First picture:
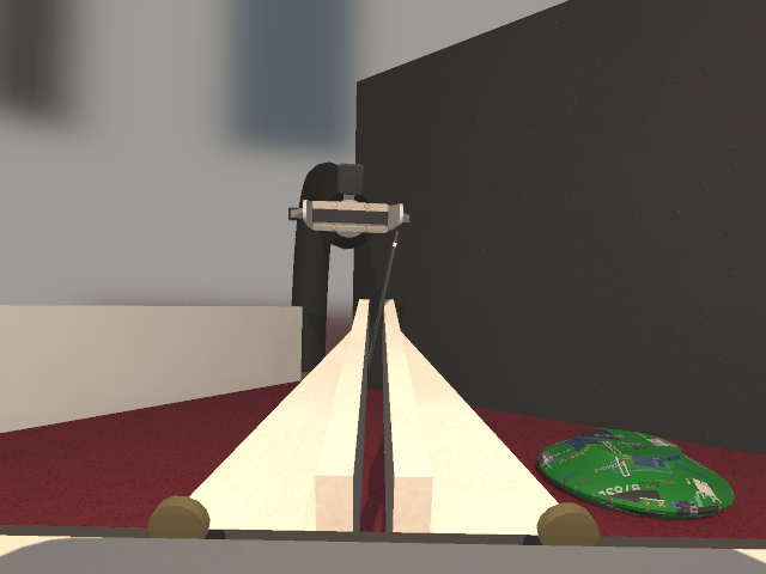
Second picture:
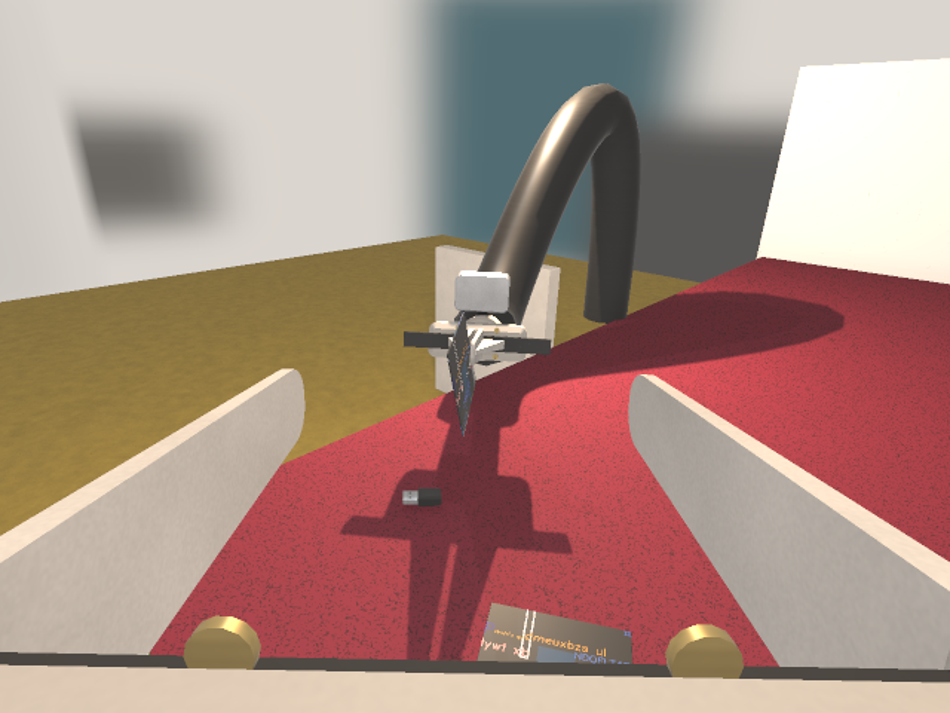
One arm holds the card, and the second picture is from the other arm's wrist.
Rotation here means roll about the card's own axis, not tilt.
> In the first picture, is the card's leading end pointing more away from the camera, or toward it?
away

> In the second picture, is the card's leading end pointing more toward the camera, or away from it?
toward

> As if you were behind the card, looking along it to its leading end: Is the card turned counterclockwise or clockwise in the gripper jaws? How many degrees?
clockwise, 11.1°

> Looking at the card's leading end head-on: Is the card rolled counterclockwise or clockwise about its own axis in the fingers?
counterclockwise
